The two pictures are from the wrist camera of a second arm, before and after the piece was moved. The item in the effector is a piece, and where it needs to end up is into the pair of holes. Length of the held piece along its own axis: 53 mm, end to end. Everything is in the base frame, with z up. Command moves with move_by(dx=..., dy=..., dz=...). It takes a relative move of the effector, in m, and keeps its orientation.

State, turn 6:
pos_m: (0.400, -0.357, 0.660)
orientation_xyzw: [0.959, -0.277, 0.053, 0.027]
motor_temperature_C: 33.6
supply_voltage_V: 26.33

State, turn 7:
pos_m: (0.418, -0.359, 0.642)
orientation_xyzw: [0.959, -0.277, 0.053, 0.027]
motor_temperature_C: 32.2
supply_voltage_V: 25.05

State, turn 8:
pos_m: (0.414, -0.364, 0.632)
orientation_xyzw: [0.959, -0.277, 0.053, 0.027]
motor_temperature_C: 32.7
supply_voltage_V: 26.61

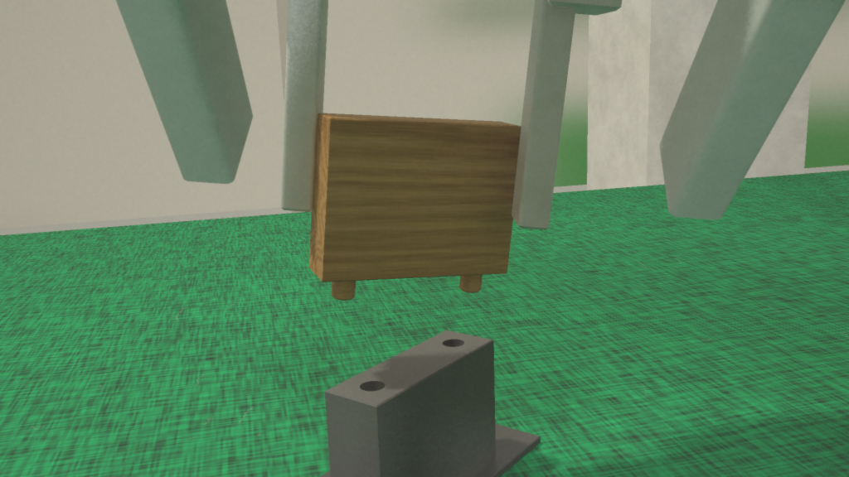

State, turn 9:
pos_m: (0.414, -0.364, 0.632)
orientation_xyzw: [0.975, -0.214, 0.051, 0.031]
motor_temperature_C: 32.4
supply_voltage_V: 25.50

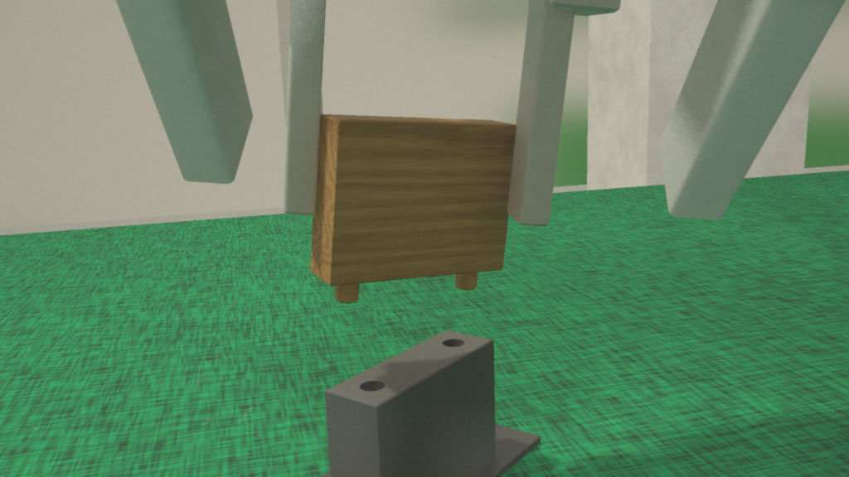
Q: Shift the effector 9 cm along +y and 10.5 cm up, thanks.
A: move_by(dx=0.000, dy=0.090, dz=0.105)
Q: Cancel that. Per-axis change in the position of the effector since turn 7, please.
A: (-0.004, -0.005, -0.010)
